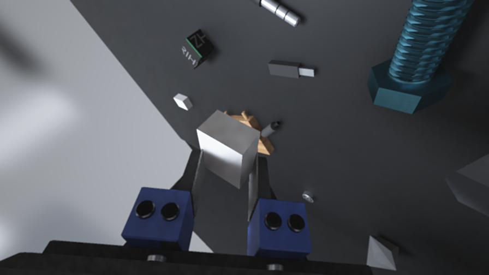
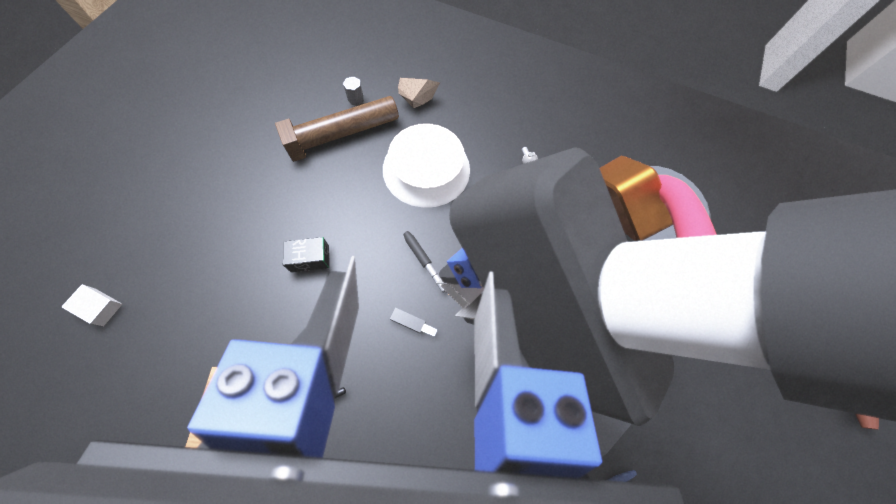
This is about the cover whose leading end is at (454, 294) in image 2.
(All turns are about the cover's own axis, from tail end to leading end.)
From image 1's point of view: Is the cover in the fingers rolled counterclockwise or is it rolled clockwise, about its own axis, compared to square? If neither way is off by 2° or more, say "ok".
clockwise

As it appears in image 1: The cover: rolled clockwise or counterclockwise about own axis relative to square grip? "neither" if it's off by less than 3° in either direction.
clockwise
